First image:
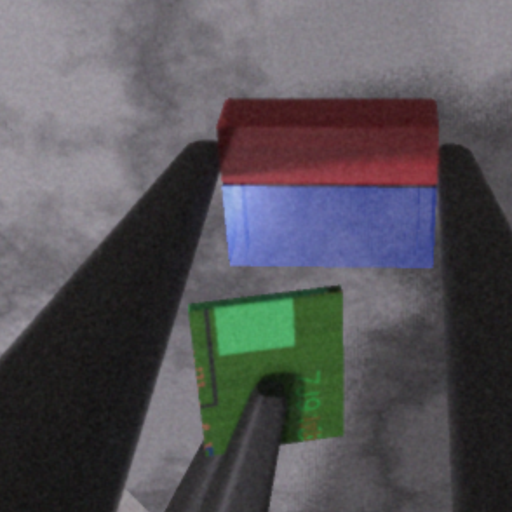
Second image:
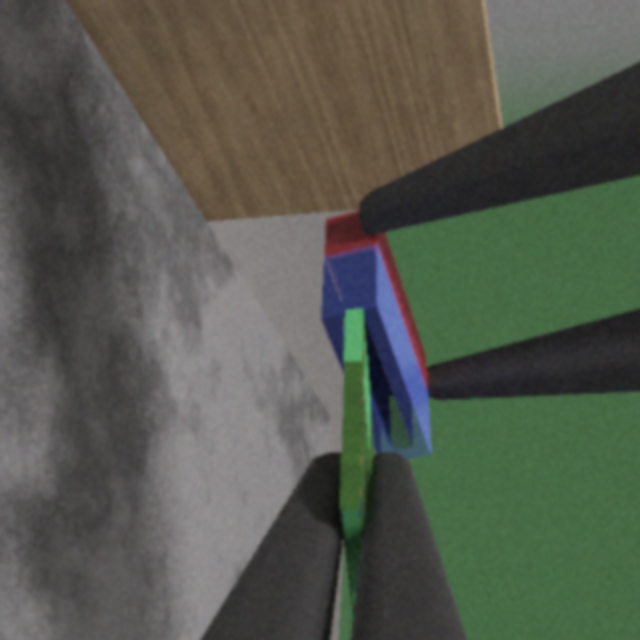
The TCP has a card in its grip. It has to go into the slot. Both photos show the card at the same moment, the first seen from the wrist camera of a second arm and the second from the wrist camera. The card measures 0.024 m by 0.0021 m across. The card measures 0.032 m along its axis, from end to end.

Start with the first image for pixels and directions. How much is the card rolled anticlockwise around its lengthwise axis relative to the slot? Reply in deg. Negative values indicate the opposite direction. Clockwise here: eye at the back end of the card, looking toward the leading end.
-13

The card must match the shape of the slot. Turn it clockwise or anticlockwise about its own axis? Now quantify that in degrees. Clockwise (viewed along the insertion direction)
anticlockwise, 13 degrees

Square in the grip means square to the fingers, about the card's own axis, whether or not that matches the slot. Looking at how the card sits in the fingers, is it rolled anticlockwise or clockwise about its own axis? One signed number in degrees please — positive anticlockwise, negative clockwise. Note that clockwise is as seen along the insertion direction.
0

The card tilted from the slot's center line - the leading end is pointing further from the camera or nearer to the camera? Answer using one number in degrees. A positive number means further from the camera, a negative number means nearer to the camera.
0

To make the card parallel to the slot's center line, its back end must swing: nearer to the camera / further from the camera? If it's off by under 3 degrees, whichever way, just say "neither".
neither

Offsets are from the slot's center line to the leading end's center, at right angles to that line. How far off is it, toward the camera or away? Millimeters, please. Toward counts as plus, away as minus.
-1 mm

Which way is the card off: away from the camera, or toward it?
away

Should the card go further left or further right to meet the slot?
right

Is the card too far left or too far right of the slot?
left
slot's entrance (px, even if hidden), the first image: (332, 250)
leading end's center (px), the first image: (265, 297)
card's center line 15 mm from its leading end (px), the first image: (270, 369)
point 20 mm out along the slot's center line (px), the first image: (334, 351)
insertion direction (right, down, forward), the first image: [-0.02, -0.86, -0.51]
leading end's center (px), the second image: (360, 381)
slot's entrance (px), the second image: (379, 391)
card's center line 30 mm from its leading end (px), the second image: (358, 565)
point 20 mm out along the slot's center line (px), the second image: (380, 497)
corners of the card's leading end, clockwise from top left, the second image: (345, 308), (362, 308), (373, 445), (358, 445)
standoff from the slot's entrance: 9 mm
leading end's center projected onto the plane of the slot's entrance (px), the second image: (360, 336)
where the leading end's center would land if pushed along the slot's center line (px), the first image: (262, 251)
